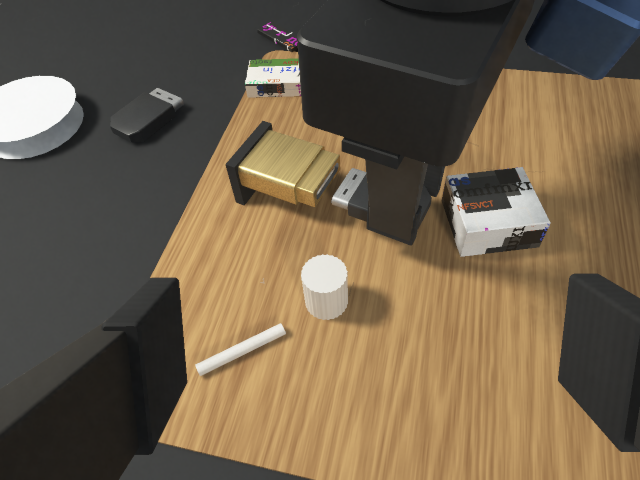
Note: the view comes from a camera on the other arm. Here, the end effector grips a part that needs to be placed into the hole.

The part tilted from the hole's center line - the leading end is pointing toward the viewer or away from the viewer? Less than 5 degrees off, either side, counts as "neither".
neither
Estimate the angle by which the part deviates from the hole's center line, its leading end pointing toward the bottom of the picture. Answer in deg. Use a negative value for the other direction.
0
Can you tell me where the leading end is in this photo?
[342, 185]
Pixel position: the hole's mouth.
[327, 180]
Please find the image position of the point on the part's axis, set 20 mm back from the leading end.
[375, 196]
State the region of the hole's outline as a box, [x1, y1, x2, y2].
[316, 162, 338, 199]
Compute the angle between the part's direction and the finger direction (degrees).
88
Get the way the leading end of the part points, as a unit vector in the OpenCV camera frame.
[-0.88, -0.33, 0.32]
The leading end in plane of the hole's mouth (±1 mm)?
no
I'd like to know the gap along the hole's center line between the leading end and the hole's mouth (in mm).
9.3
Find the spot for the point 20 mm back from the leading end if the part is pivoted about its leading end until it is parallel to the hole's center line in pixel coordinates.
[375, 196]
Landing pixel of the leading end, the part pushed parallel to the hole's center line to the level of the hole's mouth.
[327, 180]
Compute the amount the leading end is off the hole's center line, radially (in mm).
0.1
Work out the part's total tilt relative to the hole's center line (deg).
0
